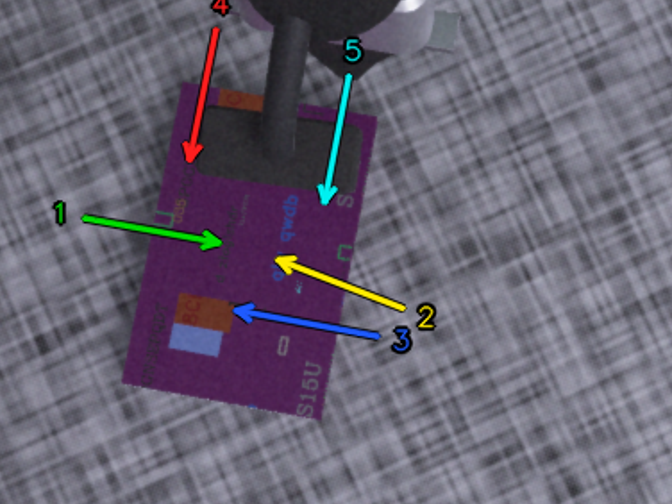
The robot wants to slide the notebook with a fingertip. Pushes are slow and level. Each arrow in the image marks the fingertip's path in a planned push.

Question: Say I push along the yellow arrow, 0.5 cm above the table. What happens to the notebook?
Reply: It slides along with almost no turn.
